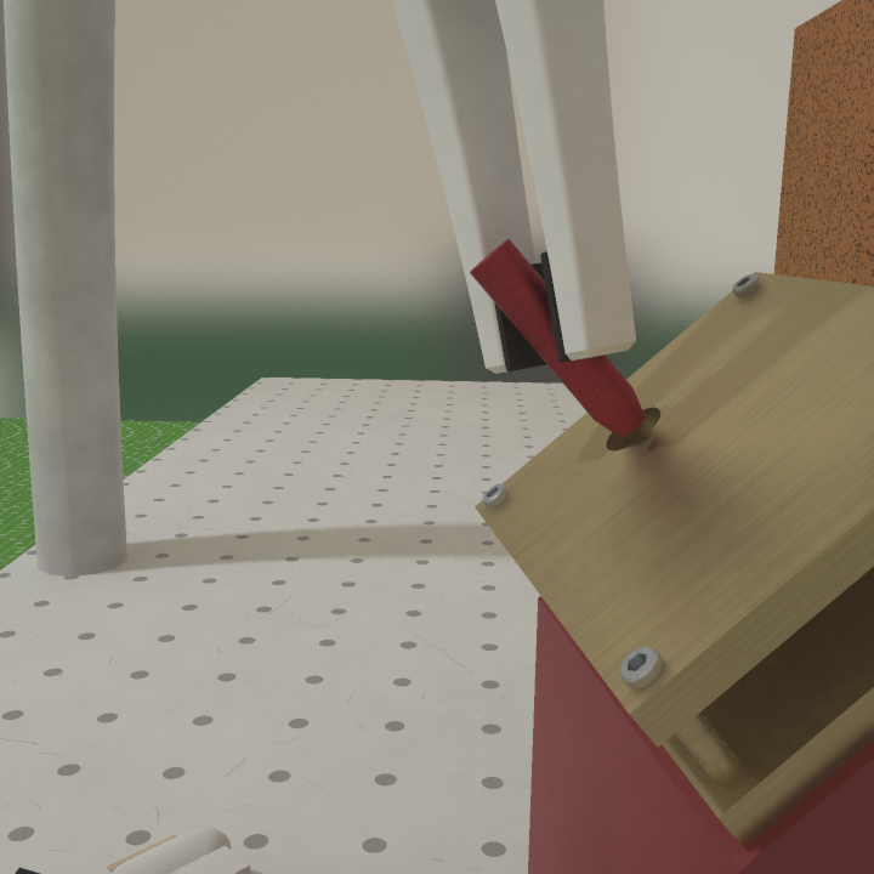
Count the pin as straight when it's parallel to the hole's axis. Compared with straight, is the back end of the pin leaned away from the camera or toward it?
Away from the camera

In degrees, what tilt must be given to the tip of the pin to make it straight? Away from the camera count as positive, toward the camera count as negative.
+7°

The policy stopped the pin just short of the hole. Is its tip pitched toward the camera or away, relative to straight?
Its tip is pitched toward the camera.

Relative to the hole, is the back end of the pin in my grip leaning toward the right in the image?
No

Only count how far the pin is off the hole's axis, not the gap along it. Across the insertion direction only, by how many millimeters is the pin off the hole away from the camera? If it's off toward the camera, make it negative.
-3.3 mm

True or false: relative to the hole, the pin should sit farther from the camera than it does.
True

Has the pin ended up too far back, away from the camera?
No
